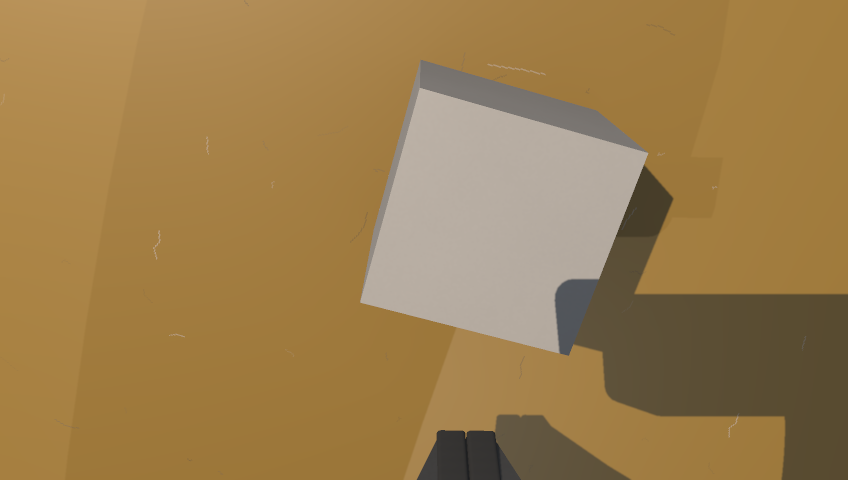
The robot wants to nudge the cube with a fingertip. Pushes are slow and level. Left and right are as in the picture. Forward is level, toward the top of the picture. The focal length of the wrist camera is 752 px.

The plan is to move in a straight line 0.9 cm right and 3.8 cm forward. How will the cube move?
It slides, and turns counterclockwise by about 15° (seen from above).
